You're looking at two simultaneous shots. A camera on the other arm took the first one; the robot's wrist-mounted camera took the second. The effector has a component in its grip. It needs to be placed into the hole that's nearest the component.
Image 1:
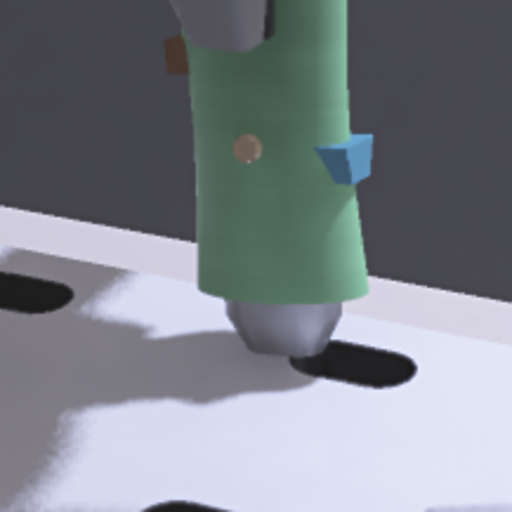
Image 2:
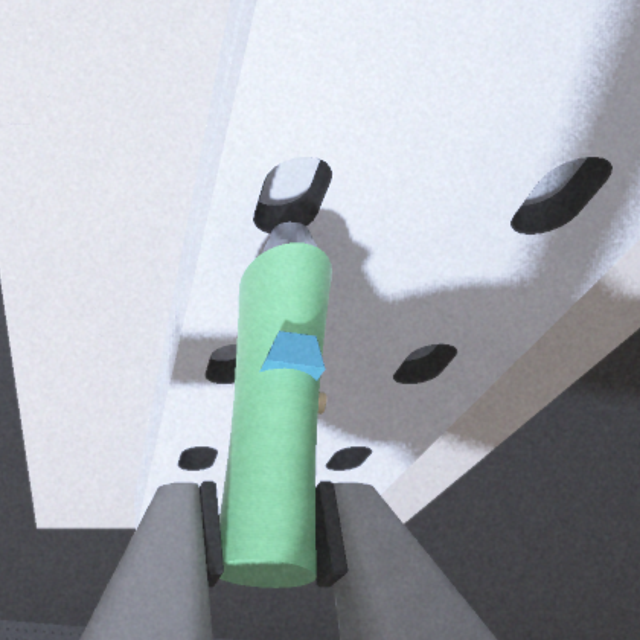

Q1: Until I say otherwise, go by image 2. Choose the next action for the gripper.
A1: Tilt the component's back end 11° to the right and 3° nearer to the camera, pivoting on its leading end. Shift the component 1.9 mm to the right and 10.2 mm nearer to the camera. Then guide it straight in.
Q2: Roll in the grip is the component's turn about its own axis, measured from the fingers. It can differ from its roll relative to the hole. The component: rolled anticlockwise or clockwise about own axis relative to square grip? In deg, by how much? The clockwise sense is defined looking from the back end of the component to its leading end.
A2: anticlockwise, 1°
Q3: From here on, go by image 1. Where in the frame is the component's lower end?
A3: (286, 348)
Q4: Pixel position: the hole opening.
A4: (352, 363)
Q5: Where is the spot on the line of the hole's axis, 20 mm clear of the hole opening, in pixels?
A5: (351, 243)
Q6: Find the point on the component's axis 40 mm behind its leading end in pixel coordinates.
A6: (267, 83)
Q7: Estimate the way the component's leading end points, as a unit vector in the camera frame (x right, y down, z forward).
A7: [0.06, 0.93, 0.36]
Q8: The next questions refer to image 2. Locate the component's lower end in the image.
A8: (287, 240)
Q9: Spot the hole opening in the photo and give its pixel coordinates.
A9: (291, 198)
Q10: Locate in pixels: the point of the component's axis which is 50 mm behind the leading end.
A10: (267, 494)
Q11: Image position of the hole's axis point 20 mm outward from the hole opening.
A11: (306, 290)
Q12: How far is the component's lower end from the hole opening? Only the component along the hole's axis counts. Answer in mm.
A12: 1.1 mm
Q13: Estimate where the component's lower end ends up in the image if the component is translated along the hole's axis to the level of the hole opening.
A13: (286, 235)
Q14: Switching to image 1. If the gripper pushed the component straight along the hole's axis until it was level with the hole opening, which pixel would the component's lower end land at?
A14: (286, 355)
